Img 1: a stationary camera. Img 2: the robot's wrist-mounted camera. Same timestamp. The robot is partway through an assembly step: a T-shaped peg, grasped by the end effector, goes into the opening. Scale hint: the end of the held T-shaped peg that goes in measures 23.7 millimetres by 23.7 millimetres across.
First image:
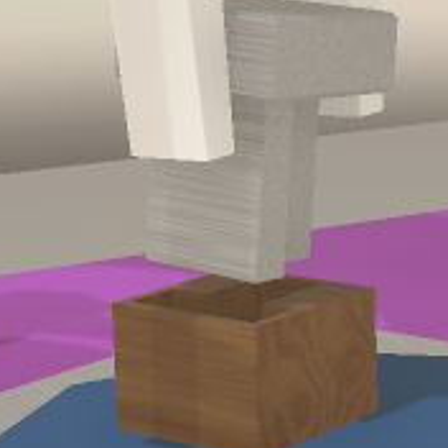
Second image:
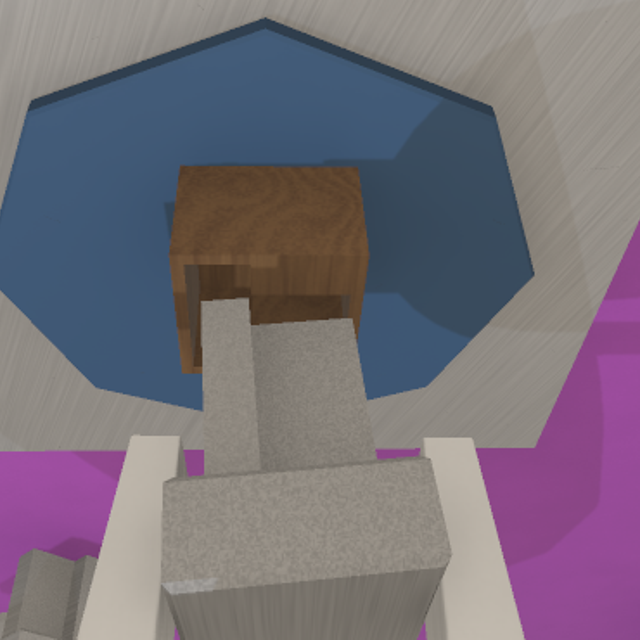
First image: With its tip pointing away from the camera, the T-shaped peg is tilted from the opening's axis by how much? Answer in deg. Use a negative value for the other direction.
-1
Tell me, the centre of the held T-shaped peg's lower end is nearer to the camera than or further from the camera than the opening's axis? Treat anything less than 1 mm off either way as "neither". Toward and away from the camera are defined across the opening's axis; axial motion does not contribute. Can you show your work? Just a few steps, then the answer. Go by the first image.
The first image: tip at (245, 261), opening at (244, 295)
The second image: tip at (279, 339), opening at (268, 319)
Let g be the gap along the axis, d the offset away from the first image's camera, and s the offset to the right in the first image
s ≈ 0.3 mm
In the first image it looks 5.6 mm out along the axis: 0.97 g + 0.23 d = 5.6
In the second image it looks 1.7 mm across the axis (right is positive): 0.76 d + 0.65 s = 1.7
Solving: g = 5.3 mm, d = 2.0 mm
Answer: further
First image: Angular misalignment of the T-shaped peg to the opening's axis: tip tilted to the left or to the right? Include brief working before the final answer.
Tip at (245, 261)
30 mm back along its center line: (255, 85)
If it were straight, that would be at (239, 85)
The difference has a component of 16.6 px to the right
At about 5.99 px/mm, that's 16.6 / 5.99 = 2.8 mm
Its back end leans asin(2.8 / 30) = 5° that way, so its tip points to the left
Answer: left
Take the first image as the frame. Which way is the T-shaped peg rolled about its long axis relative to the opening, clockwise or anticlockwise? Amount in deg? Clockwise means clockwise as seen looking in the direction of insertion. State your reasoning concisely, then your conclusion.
Across its tip, its midline runs from (191, 250) to (300, 273)
Matched to the opening, that would run from (193, 250) to (299, 273)
So it's rolled about 2° anticlockwise
Answer: 2° anticlockwise
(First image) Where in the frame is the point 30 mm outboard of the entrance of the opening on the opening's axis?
(238, 118)
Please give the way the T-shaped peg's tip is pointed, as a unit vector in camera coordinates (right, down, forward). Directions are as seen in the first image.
[-0.07, 0.99, 0.12]
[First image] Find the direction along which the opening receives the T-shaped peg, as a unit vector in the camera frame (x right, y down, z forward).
[0.02, 0.99, 0.14]
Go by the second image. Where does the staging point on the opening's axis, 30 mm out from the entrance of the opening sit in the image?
(268, 482)
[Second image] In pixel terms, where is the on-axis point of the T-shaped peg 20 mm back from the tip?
(290, 452)
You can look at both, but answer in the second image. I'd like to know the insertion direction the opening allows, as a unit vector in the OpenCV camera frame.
[-0.03, -0.70, 0.72]
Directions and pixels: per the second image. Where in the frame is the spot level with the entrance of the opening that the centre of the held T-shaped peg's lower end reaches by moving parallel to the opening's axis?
(278, 314)
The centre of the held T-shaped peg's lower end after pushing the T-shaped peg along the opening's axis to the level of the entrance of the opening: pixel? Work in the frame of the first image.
(246, 292)
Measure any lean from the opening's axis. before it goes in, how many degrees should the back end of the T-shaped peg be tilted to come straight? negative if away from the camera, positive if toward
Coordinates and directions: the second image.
+3°
